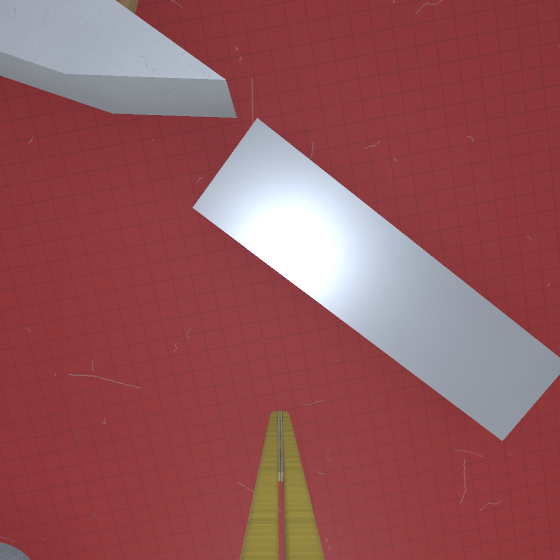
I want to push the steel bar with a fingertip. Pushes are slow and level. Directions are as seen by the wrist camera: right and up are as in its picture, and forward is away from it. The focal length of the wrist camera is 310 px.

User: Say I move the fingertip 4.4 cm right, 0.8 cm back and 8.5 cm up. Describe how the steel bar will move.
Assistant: It slides, and turns clockwise by about 35° (seen from above).

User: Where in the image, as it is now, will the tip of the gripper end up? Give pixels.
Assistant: [390, 208]
